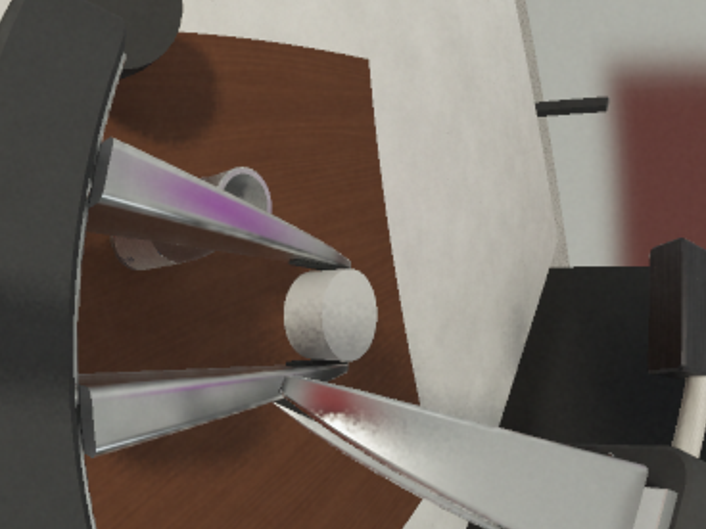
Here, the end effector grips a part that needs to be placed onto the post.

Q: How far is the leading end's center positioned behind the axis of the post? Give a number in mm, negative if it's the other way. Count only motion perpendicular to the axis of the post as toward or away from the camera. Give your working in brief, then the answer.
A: Leading end at (313, 315), post at (245, 205)
Gap along the axis ≈ 11.0 mm
Pushed straight on, it lands at (290, 315)
Its miss has a component of 37.0 px away from the viewer
Scale that way ≈ 2.1 px/mm
Offset = 37.0 / 2.1 = 17.6 mm
Answer: 17.6
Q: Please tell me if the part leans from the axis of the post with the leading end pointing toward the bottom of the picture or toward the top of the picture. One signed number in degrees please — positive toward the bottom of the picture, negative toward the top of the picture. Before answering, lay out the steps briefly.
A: Leading end at (313, 315)
10 mm back along its center line: (335, 315)
If it were straight, that would be at (335, 314)
The difference has a component of 0.2 px toward the bottom of the picture
At about 3.02 px/mm, that's 0.2 / 3.02 = 0.1 mm
Its back end leans asin(0.1 / 10) = 1° that way, so its leading end points toward the top of the picture
Answer: -1
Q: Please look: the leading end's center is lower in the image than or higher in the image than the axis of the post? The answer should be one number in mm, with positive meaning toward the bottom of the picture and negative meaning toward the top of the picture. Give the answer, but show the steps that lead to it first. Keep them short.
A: Leading end at (313, 315), post at (245, 205)
Gap along the axis ≈ 11.0 mm
Pushed straight on, it lands at (290, 315)
Its miss has a component of 115.4 px toward the bottom of the picture
Scale that way ≈ 2.98 px/mm
Offset = 115.4 / 2.98 = 38.7 mm
Answer: 38.7
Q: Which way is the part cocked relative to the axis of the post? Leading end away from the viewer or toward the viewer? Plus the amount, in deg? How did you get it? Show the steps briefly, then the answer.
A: If it were straight, the part would be seen about 48° from end-on
It's seen about 48° from end-on
Its back end leans 48 - 48 = 0°
Answer: 0°
